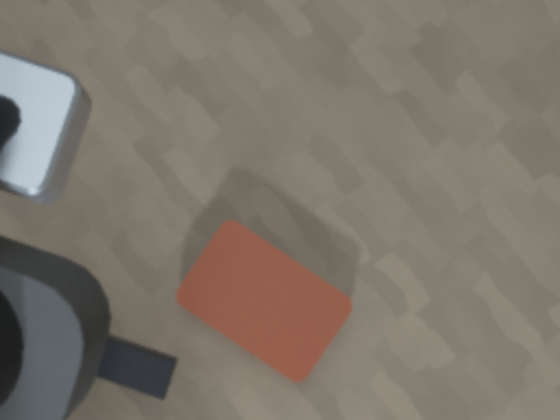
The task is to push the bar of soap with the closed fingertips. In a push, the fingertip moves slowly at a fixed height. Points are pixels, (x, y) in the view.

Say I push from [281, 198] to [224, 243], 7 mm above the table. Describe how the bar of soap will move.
It slides, and turns counterclockwise by about 25° (seen from above).
